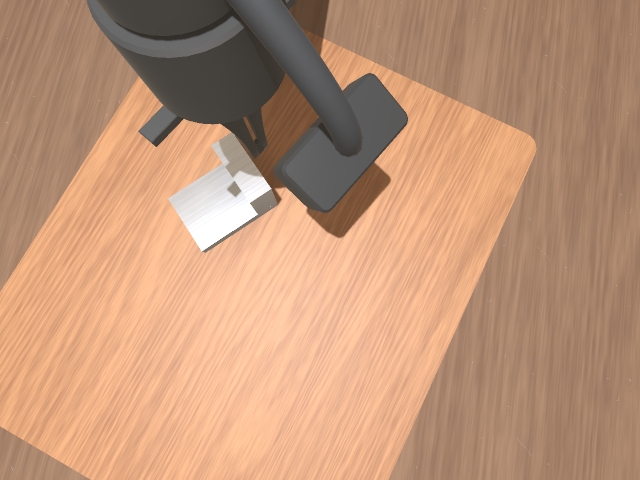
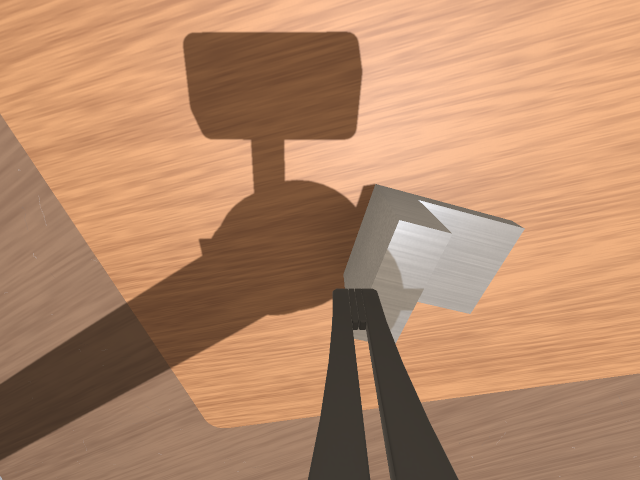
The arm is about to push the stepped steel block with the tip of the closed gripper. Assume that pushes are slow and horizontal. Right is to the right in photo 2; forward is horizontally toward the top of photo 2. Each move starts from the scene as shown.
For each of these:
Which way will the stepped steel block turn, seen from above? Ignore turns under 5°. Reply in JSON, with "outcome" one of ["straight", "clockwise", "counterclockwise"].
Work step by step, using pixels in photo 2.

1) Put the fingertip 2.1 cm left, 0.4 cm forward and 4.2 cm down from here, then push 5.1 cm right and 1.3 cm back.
Center of mass: [408, 258]
Path: [303, 232] to [404, 257]
The line of the push goes through the center of mass.
That leaves almost no lever to turn it.
Answer: {"outcome": "straight"}

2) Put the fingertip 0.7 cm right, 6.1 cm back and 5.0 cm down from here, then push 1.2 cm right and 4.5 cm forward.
Center of mass: [408, 258]
Path: [353, 325] to [379, 260]
Looking along the push, its line passes 1.1 cm left of the center of mass.
Pushing on the left turns it clockwise.
Answer: {"outcome": "clockwise"}
